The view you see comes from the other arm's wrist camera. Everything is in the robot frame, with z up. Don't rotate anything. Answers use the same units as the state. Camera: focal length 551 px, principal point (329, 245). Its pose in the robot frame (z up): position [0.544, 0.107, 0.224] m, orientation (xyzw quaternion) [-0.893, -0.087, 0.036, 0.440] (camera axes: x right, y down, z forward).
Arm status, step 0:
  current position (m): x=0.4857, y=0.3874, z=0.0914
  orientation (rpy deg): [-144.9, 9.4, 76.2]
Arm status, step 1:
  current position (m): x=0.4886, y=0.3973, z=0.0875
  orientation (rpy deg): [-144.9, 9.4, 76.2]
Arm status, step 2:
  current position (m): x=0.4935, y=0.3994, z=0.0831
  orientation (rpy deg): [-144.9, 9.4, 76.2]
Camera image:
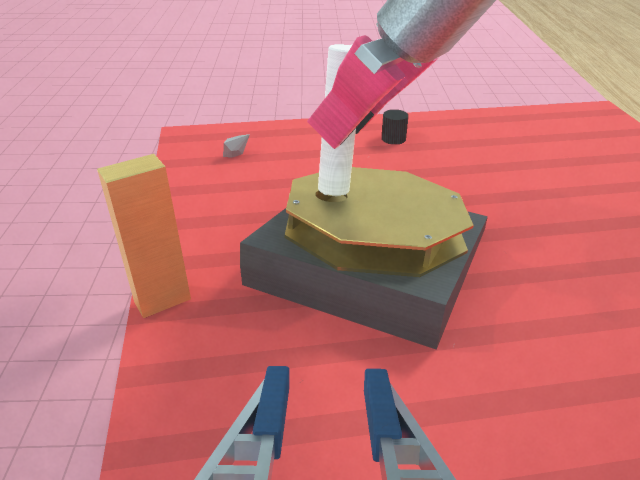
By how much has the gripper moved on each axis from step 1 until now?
x=0.0049, y=0.0021, z=-0.0044

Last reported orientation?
[-144.9, 9.4, 76.2]
